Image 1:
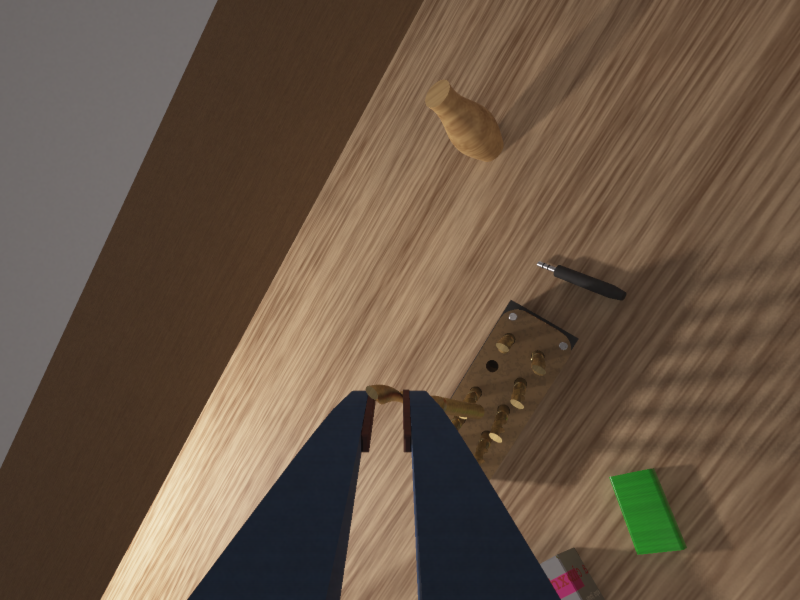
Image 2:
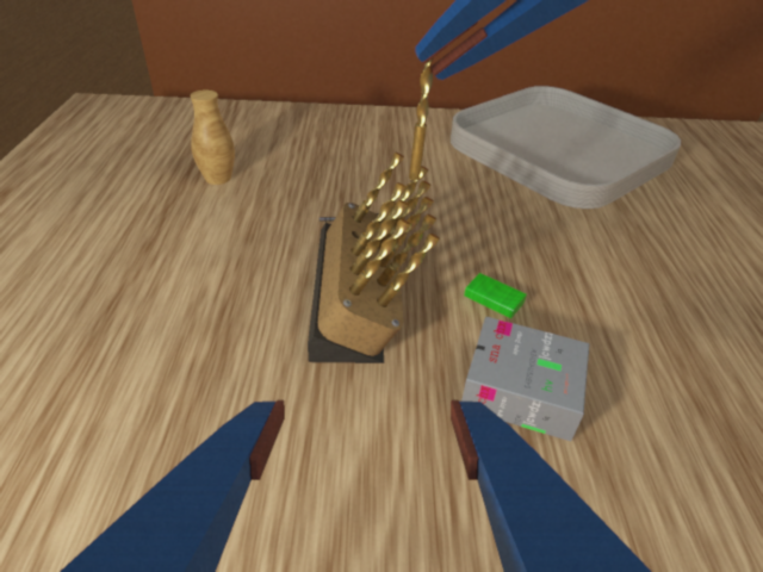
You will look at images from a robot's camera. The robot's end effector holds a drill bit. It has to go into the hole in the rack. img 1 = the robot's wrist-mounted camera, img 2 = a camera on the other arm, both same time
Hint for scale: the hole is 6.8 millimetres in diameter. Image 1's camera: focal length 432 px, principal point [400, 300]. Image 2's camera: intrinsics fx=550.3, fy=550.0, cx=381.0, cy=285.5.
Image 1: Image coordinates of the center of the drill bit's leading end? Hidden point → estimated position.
[478, 412]
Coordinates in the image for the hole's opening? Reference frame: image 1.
[492, 366]
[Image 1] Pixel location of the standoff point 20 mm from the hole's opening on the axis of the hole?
[488, 371]
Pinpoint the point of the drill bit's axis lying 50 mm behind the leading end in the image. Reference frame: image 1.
[409, 399]
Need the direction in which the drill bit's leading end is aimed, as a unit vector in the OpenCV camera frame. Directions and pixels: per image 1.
[0.61, 0.28, 0.75]
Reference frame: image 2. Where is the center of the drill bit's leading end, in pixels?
[414, 178]
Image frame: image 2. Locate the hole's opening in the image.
[356, 234]
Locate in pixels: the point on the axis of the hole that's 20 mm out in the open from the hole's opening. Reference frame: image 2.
[372, 211]
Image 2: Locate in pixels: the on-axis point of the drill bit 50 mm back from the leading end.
[425, 87]
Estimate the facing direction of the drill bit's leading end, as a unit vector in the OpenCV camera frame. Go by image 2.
[-0.07, 0.78, 0.62]
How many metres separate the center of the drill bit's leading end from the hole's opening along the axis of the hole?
0.0560 m
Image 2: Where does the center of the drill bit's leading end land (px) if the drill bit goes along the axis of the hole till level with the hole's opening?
[364, 249]
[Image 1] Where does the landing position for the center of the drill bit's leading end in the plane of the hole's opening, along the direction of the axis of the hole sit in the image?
[490, 388]
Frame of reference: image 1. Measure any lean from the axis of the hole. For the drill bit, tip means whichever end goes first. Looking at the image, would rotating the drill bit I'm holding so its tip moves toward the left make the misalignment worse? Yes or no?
No
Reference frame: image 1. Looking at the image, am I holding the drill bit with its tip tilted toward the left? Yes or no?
No
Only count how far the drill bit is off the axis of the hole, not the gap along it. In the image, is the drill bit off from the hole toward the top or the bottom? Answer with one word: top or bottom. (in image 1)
bottom
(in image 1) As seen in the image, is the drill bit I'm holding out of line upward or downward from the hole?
downward
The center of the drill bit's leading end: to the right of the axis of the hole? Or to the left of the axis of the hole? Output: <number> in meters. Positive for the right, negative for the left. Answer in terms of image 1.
-0.0008
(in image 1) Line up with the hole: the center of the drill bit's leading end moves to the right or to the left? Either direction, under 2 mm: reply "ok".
ok
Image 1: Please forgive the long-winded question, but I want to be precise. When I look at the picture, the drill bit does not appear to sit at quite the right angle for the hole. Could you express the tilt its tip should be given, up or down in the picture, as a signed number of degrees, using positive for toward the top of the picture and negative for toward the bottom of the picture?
+15°
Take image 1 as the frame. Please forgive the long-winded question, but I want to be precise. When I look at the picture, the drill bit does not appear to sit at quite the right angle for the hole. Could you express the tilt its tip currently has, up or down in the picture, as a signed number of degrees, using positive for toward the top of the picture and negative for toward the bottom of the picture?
-15°
